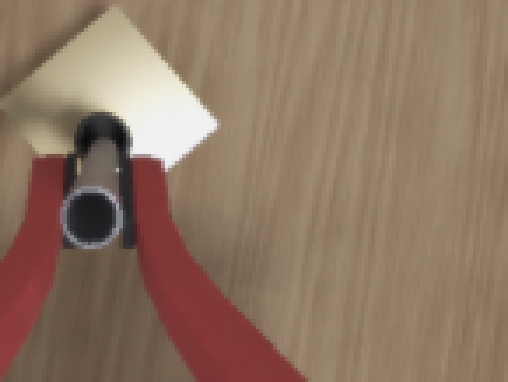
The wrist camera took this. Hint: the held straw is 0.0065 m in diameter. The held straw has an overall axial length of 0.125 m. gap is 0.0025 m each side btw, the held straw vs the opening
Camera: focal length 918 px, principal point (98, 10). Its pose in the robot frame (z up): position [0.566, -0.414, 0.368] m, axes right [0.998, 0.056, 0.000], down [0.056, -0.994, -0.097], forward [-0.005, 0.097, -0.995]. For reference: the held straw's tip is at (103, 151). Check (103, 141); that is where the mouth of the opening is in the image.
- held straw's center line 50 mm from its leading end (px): (100, 166)
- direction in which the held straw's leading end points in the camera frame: [0.02, 0.10, 1.00]
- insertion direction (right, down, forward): [0.00, 0.10, 1.00]
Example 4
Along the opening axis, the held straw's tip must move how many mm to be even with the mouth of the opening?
Unclear when looking along the axis: roughly 0 to 5 mm. A side view would settle it.
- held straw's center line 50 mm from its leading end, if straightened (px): (105, 166)
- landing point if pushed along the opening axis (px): (103, 151)
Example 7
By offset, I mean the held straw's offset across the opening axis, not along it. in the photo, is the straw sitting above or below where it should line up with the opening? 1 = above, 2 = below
2
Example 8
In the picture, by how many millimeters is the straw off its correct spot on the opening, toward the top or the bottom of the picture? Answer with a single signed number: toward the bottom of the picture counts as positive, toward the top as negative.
+2.4 mm
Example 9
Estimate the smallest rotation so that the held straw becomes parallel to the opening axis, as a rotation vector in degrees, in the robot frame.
[0, 1, 0]
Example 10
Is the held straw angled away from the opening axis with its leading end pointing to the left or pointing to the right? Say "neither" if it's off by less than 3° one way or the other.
neither
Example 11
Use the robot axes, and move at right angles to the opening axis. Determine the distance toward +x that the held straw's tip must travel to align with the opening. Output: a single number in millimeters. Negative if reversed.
-0.2
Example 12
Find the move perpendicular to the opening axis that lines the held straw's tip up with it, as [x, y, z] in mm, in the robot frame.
[-0.2, 2.4, 0.0]
